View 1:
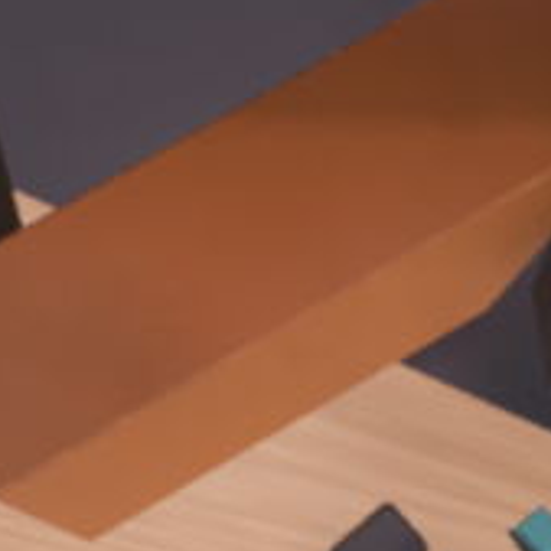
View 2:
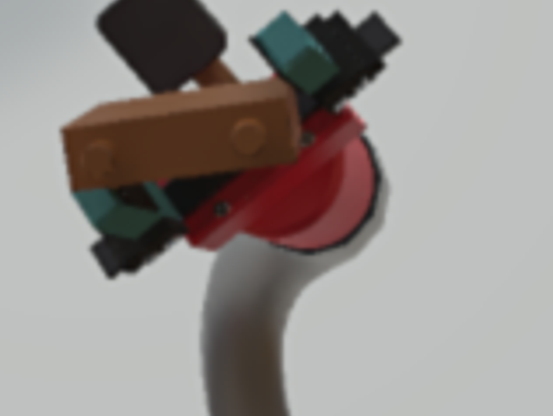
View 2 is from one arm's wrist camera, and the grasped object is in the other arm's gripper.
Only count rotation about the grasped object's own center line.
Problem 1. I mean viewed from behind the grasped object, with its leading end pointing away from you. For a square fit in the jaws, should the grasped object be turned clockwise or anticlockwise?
clockwise
